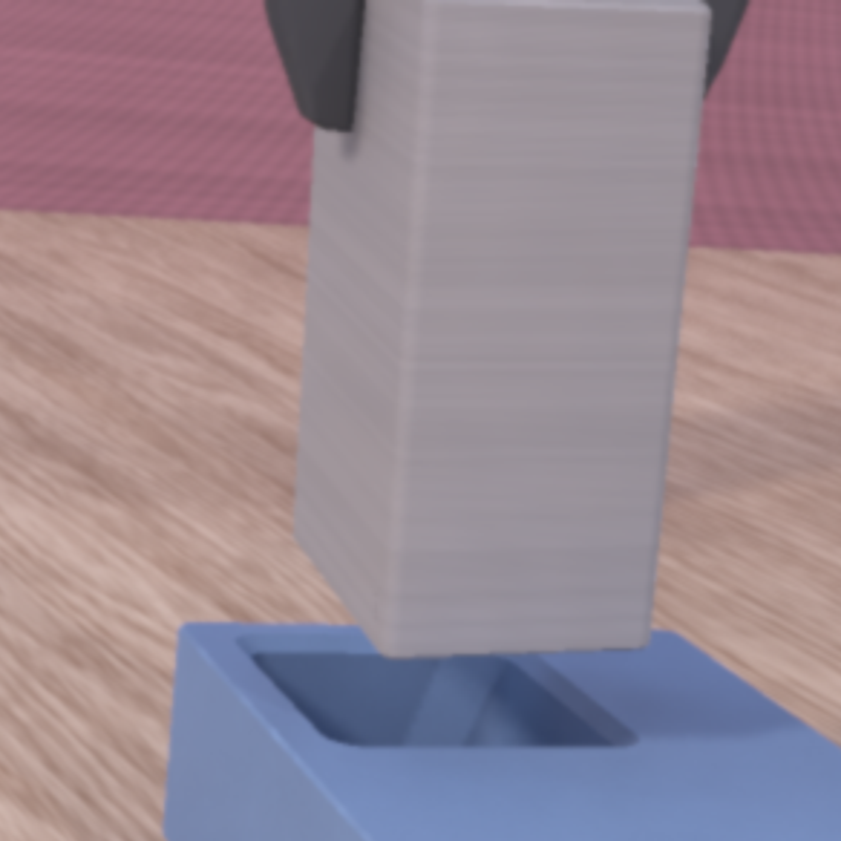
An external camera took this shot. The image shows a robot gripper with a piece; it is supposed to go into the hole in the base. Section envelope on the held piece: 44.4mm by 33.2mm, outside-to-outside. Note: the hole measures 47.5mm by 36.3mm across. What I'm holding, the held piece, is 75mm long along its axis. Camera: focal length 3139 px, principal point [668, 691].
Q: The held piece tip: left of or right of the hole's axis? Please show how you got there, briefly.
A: Tip at [465, 591], hole at [431, 688]
Gap along the axis ≈ 15.0 mm
Pushed straight in, it lands at [453, 709]
Its miss has a component of 24.2 px right
Scale that way ≈ 8.02 px/mm
Offset = 24.2 / 8.02 = 3.0 mm
Answer: Right
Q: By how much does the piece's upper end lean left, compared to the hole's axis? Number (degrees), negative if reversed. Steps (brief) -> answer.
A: Tip at [465, 591]
50 mm back along its center line: [495, 188]
If it were straight, that would be at [506, 182]
The difference has a component of 10.2 px left
At about 8.53 px/mm, that's 10.2 / 8.53 = 1.2 mm
Its upper end leans asin(1.2 / 50) = 1° that way, so its tip points right
Answer: 1
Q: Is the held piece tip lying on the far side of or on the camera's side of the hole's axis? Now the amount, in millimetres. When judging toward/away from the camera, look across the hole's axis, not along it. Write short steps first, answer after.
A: Tip at [465, 591], hole at [431, 688]
Gap along the axis ≈ 15.0 mm
Pushed straight in, it lands at [453, 709]
Its miss has a component of 19.3 px towards the camera
Scale that way ≈ 2.1 px/mm
Offset = 19.3 / 2.1 = 9.2 mm
Answer: Camera's side, 9.2 mm
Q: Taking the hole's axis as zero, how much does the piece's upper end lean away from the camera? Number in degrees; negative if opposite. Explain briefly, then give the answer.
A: If it were straight, the piece would be seen about 77° from end-on
It's seen about 71° from end-on
Its upper end leans 77 - 71 = 6° towards the camera, so its tip points away from the camera
Answer: -6
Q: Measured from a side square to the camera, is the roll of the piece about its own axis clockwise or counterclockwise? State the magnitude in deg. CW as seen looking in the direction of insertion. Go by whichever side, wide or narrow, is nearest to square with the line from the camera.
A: Counterclockwise, 18°
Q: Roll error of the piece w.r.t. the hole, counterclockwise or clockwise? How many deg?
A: Clockwise, 1°
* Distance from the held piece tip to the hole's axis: 9.7 mm
